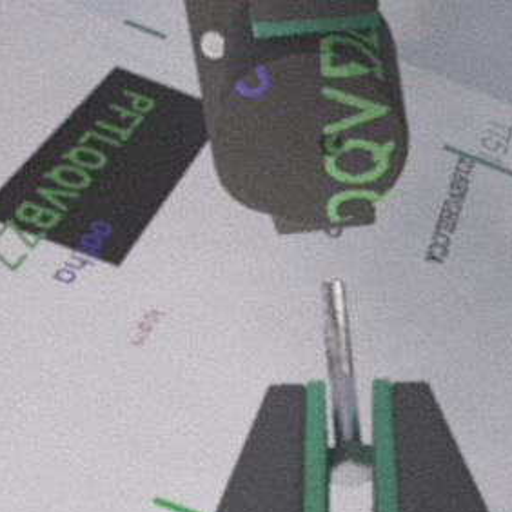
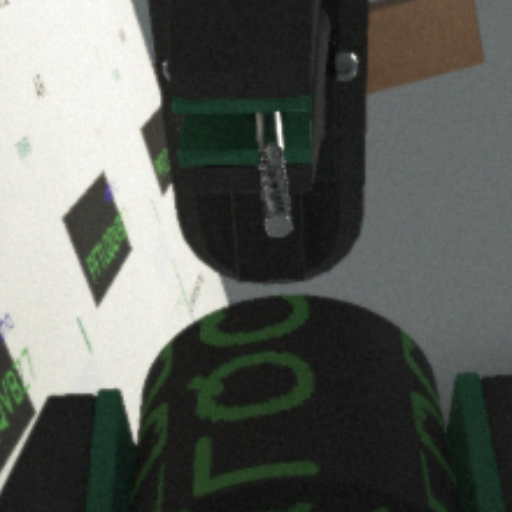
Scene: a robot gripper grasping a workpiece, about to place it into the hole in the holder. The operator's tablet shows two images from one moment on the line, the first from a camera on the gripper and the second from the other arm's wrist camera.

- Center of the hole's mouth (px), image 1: (331, 145)
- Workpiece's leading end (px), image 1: (332, 286)
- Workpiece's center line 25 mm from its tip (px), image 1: (350, 469)
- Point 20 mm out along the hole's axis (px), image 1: (337, 246)
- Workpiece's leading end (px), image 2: (278, 226)
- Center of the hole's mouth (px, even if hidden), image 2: (299, 385)
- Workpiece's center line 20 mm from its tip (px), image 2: (268, 124)
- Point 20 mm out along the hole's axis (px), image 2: (291, 250)
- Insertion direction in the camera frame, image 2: [0.06, 0.74, -0.67]
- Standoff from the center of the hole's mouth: 25.5 mm
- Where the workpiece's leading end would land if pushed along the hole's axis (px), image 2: (285, 393)
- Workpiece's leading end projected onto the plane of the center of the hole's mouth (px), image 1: (325, 153)
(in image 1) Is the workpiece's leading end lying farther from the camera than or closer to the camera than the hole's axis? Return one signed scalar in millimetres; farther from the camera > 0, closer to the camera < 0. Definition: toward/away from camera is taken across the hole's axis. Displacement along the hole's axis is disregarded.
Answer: 1.2
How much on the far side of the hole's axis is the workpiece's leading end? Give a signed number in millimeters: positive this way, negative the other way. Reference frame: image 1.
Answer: 1.2
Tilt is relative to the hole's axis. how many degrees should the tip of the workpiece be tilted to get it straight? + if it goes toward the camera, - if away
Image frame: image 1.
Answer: -2°
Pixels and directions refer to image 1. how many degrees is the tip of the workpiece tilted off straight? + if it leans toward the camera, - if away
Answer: +2°
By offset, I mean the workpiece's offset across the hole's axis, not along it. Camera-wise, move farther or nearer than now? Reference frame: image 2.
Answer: Nearer
